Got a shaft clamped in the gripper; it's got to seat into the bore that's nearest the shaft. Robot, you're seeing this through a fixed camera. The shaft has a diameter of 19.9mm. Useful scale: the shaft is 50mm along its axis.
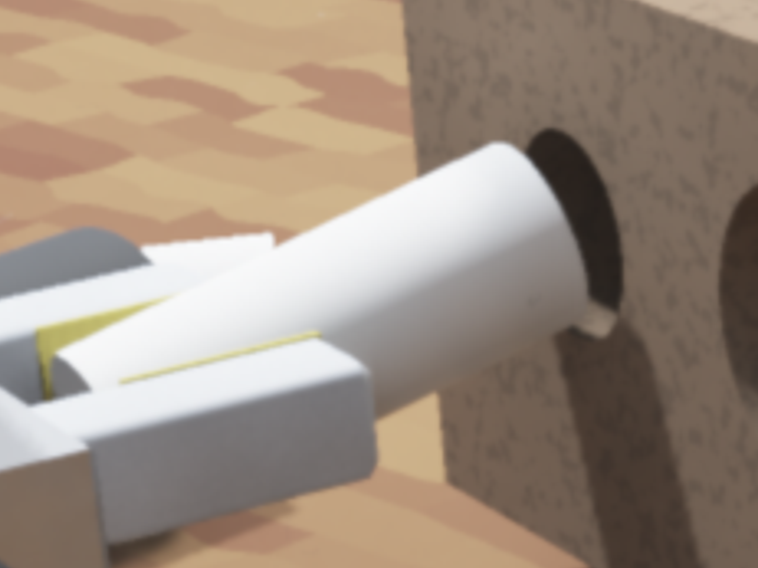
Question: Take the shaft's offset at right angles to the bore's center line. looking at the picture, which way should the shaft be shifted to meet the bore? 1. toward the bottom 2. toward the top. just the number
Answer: 1

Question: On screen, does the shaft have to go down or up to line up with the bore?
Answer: Down

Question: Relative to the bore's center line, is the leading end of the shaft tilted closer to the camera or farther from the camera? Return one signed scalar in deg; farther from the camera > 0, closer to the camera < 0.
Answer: -6

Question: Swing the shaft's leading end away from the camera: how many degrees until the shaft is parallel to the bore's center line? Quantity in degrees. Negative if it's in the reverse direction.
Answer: +6
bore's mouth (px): [569, 234]
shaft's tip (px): [535, 234]
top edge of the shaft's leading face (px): [495, 144]
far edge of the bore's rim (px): [524, 245]
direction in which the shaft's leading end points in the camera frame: [0.86, -0.44, 0.28]
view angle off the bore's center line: 64 deg
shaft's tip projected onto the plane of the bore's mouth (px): [569, 226]
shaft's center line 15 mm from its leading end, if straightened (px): [404, 265]
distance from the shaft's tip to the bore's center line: 0.9 mm
